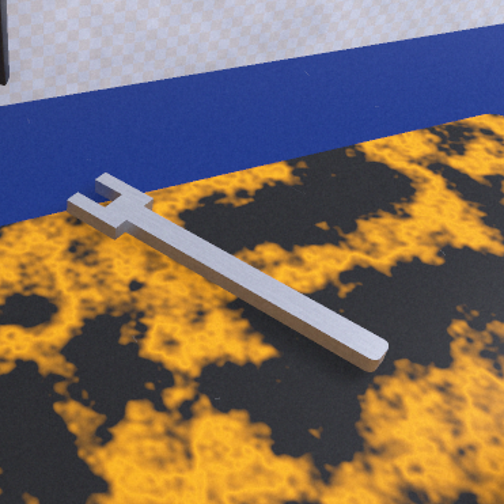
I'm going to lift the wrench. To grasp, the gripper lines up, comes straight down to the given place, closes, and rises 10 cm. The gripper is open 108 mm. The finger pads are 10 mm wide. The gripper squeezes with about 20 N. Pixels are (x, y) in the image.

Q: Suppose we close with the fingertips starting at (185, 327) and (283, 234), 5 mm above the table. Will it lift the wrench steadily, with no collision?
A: Yes
